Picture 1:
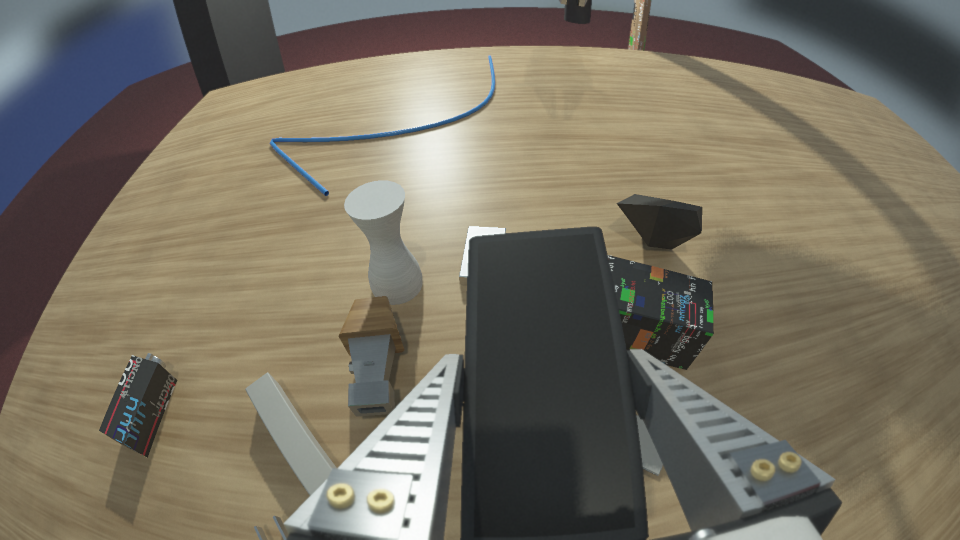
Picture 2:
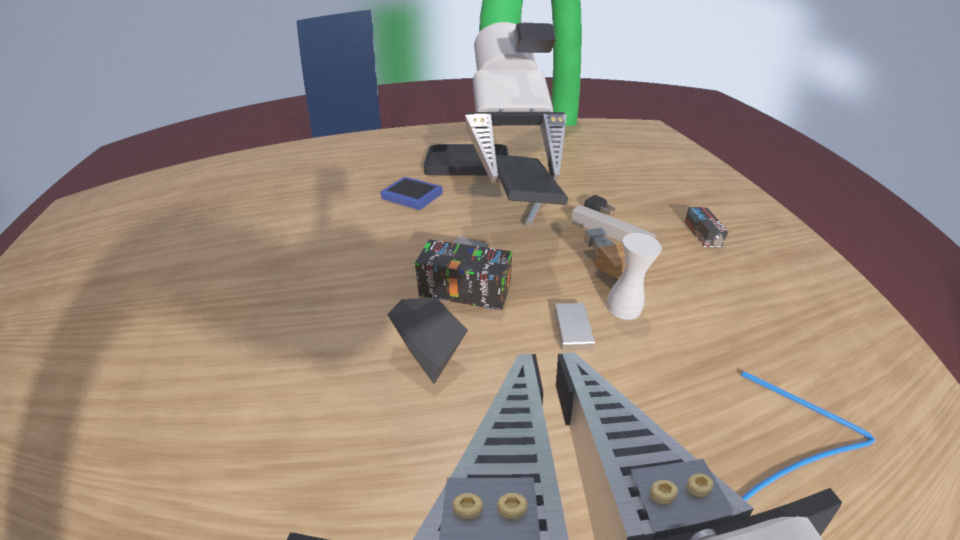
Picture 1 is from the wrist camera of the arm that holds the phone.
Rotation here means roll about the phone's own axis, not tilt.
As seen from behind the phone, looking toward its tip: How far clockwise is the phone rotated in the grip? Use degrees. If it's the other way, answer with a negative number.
-7
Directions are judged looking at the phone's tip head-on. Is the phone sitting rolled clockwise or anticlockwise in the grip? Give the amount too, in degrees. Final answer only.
clockwise, 7 deg
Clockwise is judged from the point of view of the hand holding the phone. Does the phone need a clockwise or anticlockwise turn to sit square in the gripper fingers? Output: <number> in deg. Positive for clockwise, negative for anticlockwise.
7
